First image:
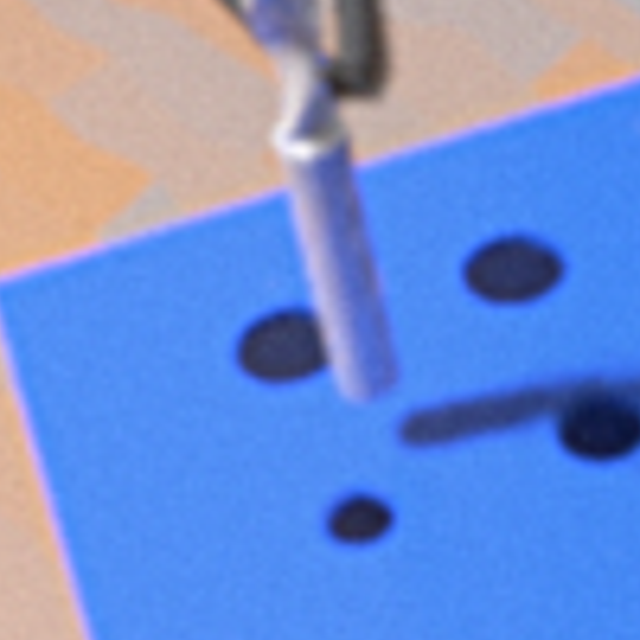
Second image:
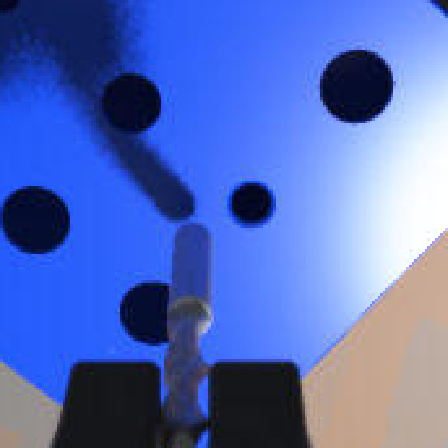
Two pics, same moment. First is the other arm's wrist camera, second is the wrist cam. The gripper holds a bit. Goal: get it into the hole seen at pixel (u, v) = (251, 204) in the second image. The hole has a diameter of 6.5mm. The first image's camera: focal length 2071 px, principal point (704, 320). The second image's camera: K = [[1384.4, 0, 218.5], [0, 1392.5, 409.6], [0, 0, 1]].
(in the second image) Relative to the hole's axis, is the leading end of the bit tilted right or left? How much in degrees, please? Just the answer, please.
0°

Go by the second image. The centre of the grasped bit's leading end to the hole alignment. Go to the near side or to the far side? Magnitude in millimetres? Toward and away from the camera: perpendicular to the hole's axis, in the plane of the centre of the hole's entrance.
3 mm to the near side

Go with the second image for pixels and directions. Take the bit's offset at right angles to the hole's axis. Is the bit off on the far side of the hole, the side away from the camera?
Yes
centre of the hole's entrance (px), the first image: (361, 515)
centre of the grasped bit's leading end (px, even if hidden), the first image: (371, 382)
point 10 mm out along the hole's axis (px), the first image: (342, 444)
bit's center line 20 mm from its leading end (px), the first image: (333, 223)
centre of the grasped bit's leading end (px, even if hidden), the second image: (193, 239)
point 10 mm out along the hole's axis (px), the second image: (252, 225)
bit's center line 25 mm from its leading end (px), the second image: (190, 301)
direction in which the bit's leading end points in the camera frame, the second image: [0.00, -0.44, 0.90]
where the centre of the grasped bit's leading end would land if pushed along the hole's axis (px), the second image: (193, 223)
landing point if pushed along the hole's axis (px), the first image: (384, 437)
